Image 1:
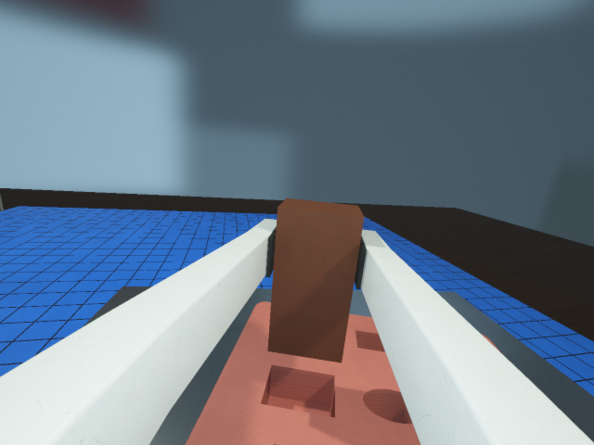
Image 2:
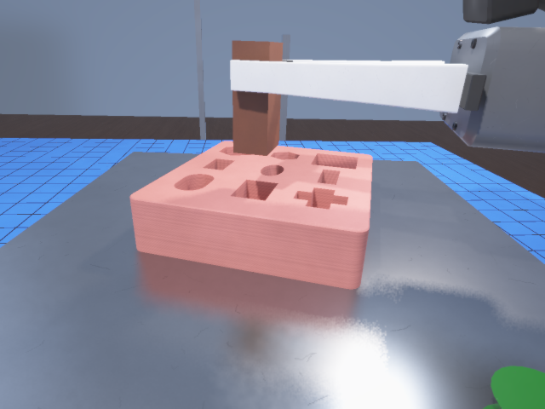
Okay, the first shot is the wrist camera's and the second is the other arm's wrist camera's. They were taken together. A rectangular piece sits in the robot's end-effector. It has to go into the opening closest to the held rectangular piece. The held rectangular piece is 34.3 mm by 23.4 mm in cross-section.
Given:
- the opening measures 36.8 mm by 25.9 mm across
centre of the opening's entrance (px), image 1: (300, 388)
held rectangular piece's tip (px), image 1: (306, 340)
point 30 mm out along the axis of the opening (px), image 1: (305, 340)
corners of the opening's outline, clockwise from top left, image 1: (271, 364), (334, 375), (335, 417), (260, 403)
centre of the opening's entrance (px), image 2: (255, 189)
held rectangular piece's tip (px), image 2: (257, 148)
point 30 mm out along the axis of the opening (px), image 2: (255, 149)
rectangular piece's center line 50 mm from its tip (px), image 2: (258, 73)
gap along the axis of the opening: 31.1 mm
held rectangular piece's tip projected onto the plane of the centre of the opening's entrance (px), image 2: (256, 189)
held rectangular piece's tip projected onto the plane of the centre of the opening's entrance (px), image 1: (300, 390)
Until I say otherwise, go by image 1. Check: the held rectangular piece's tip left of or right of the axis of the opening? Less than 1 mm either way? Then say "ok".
ok
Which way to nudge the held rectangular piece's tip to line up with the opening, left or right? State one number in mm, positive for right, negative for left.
-0.3
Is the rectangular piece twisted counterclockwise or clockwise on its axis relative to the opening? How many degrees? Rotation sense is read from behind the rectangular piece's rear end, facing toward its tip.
counterclockwise, 1°
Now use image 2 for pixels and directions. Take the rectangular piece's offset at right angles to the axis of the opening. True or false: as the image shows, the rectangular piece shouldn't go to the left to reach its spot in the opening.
False
